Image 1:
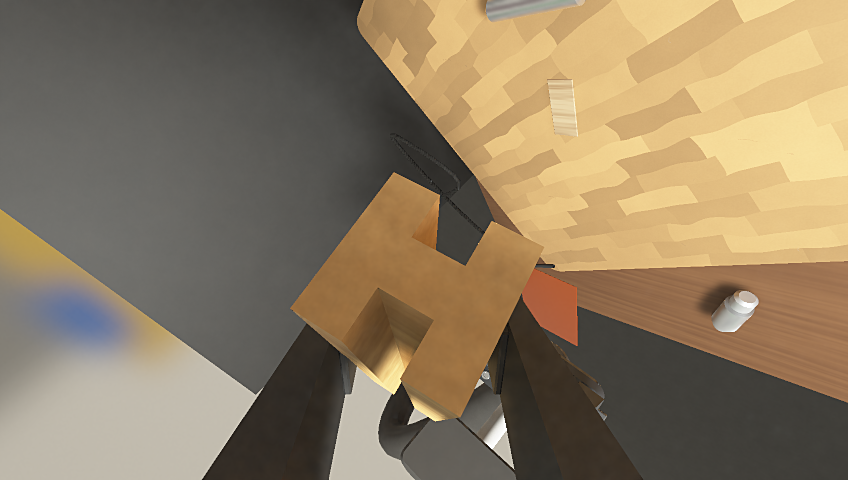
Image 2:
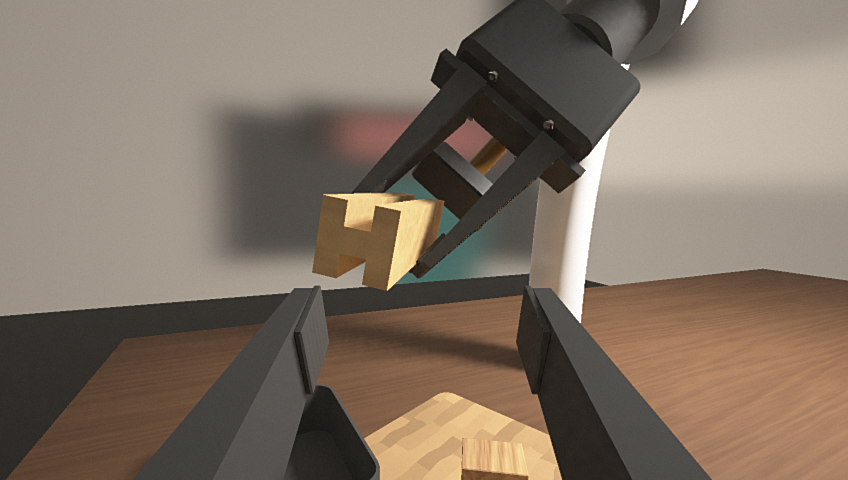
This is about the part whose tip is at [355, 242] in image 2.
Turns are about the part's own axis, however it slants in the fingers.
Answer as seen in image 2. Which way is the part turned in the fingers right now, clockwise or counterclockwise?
counterclockwise
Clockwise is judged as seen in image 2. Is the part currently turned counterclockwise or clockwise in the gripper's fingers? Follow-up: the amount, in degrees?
counterclockwise, 31°
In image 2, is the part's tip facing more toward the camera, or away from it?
toward
